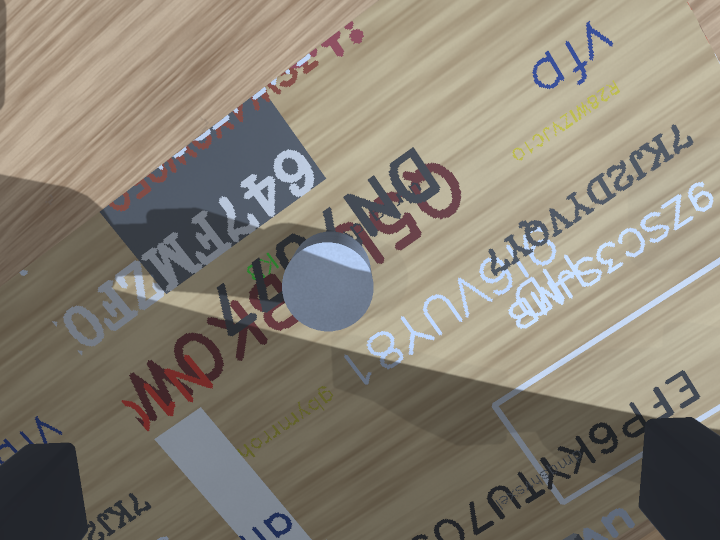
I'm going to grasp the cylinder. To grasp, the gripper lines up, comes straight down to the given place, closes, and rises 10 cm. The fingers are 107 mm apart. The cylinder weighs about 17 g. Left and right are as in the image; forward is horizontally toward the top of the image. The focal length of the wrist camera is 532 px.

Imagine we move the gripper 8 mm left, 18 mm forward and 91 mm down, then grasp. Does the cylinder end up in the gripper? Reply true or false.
true
